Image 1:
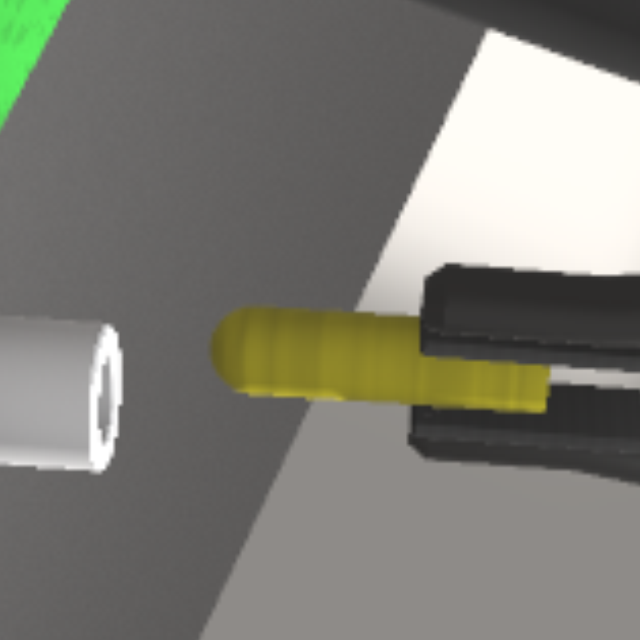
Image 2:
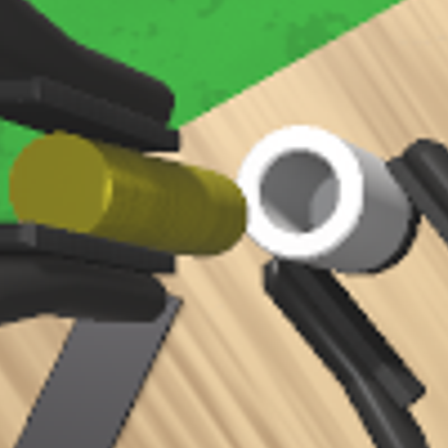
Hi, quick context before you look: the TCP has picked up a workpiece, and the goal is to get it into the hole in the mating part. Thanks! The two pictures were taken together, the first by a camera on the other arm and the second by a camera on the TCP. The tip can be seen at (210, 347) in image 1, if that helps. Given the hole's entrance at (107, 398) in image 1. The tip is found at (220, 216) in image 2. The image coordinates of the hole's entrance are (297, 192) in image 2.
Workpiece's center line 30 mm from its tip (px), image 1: (496, 365)
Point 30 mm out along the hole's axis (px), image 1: (392, 420)
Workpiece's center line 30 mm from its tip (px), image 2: (89, 192)
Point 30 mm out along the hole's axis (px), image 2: (180, 148)
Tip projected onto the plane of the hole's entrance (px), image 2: (258, 227)
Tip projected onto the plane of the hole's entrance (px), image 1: (111, 339)
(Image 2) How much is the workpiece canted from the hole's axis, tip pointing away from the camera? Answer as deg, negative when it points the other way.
2.7
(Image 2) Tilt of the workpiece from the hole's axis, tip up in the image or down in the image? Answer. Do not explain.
Up
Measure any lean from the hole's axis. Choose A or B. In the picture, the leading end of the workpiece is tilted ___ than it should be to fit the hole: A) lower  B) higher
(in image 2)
B
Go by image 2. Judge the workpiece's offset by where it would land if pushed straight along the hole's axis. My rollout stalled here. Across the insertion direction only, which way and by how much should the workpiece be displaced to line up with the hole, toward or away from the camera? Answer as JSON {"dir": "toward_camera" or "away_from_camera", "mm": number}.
{"dir": "toward_camera", "mm": 3}
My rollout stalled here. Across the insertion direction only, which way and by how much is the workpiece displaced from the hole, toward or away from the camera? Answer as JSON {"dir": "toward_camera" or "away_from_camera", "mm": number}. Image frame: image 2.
{"dir": "away_from_camera", "mm": 3}
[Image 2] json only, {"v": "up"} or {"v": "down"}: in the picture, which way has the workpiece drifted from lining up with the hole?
{"v": "down"}
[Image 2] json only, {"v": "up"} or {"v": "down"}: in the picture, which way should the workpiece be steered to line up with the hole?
{"v": "up"}
